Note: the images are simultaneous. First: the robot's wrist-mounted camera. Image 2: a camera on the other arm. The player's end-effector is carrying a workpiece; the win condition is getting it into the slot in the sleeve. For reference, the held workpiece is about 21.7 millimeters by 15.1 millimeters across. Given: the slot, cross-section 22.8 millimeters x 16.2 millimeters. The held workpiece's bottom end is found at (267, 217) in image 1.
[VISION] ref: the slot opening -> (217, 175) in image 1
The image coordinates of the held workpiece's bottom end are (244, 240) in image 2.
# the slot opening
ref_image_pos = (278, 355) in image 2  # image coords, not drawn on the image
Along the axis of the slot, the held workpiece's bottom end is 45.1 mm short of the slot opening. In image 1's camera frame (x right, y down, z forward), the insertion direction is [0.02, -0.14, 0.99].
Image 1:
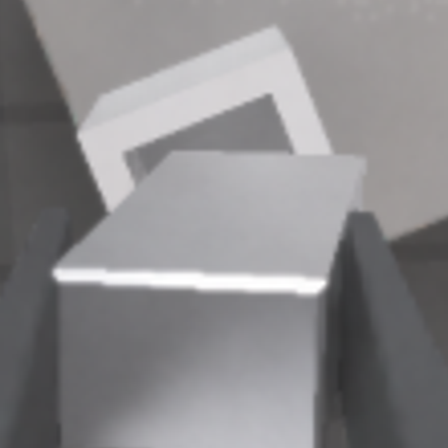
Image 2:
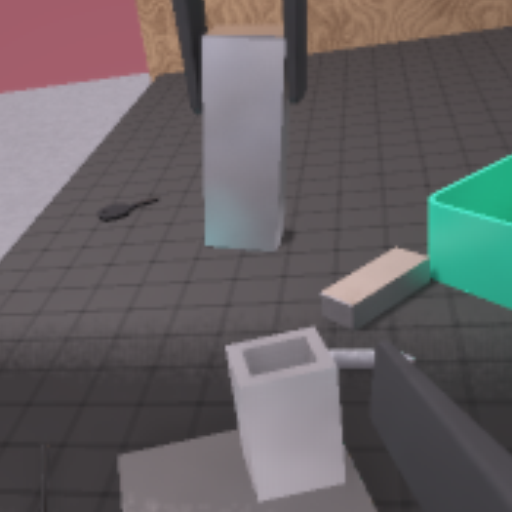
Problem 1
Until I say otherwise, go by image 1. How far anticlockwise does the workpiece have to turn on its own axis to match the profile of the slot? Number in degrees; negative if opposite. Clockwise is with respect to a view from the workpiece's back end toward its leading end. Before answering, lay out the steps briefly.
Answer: Across its leading end, its midline runs from (179, 214) to (356, 220)
Matched to the slot, that would run from (186, 247) to (350, 186)
So it's rolled about 23° clockwise
=> 23

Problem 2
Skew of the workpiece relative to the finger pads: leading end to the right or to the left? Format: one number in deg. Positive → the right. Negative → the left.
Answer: 8

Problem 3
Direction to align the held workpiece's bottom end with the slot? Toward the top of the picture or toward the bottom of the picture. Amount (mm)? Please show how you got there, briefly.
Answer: Leading end at (267, 217), slot at (217, 175)
Gap along the axis ≈ 45.1 mm
Pushed straight in, it lands at (256, 161)
Its miss has a component of 14.0 px toward the top of the picture
Scale that way ≈ 7.0 px/mm
Offset = 14.0 / 7.0 = 2.0 mm
=> Down, 2.0 mm

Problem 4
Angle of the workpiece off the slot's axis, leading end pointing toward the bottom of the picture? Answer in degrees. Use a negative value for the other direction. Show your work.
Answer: Leading end at (267, 217)
50 mm back along its center line: (205, 332)
If it were straight, that would be at (287, 320)
The difference has a component of 13.6 px toward the bottom of the picture
At about 11.4 px/mm, that's 13.6 / 11.4 = 1.2 mm
Its back end leans asin(1.2 / 50) = 1° that way, so its leading end points toward the top of the picture
=> -1

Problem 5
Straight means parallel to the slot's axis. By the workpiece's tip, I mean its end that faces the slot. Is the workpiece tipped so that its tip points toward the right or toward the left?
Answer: Its tip points toward the right.

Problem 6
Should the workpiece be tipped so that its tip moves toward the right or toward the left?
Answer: Its tip should move toward the left.
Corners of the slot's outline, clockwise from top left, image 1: (121, 152), (271, 92), (313, 197), (164, 257)
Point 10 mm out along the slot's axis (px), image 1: (218, 186)
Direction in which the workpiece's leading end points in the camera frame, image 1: [0.16, -0.16, 0.97]
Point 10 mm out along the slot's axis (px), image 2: (275, 331)
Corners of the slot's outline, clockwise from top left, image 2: (241, 350), (304, 336), (318, 361), (250, 376)
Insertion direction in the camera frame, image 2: [0.18, 0.84, 0.51]
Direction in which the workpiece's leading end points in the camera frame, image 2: [0.04, 0.85, 0.53]
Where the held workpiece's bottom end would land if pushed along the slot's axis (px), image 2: (261, 358)

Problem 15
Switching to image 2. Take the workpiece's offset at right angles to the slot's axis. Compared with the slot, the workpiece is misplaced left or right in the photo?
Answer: Left

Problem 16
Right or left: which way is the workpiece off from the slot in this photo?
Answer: It's off to the left.
